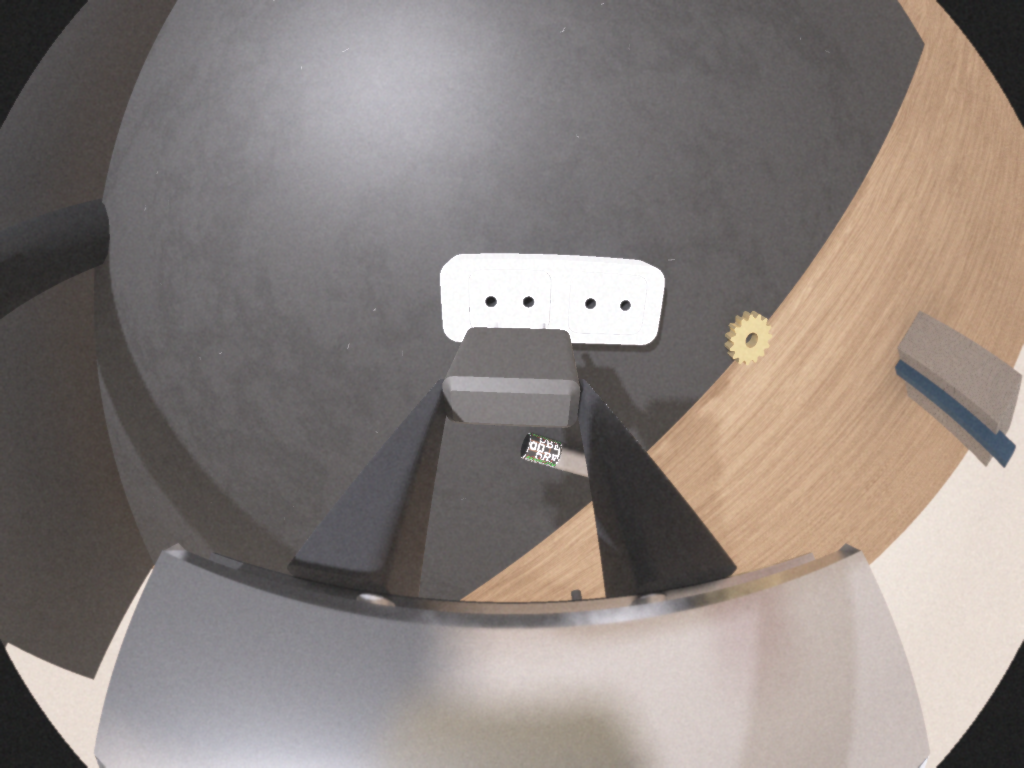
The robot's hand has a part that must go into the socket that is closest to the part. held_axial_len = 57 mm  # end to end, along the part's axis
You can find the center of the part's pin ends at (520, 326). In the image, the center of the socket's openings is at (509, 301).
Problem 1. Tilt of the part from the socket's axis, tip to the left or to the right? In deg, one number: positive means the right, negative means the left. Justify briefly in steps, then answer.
Tip at (520, 326)
50 mm back along its center line: (511, 393)
If it were straight, that would be at (524, 387)
The difference has a component of 12.6 px to the left
At about 3.61 px/mm, that's 12.6 / 3.61 = 3.5 mm
Its tail end leans asin(3.5 / 50) = 4° that way, so its tip points to the right
=> 4
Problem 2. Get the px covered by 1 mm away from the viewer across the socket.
1.9
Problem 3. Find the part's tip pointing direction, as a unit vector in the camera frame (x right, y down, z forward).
[0.07, -0.51, 0.85]
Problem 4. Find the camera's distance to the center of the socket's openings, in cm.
18.2 cm
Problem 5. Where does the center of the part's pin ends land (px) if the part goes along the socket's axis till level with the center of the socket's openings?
(518, 301)
